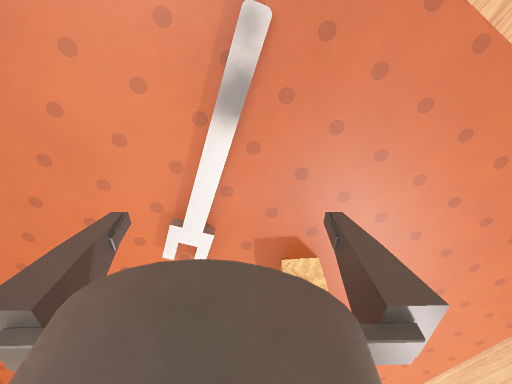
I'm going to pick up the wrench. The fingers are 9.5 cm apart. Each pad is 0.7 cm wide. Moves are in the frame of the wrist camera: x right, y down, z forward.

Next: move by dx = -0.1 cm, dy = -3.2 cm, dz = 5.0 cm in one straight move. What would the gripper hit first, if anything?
Nothing

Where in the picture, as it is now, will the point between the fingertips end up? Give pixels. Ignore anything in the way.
(233, 163)

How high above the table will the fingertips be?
4.1 cm

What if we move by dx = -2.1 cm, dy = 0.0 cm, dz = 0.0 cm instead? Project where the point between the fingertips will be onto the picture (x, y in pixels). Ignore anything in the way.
(184, 217)

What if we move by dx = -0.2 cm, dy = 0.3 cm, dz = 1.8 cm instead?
(227, 219)
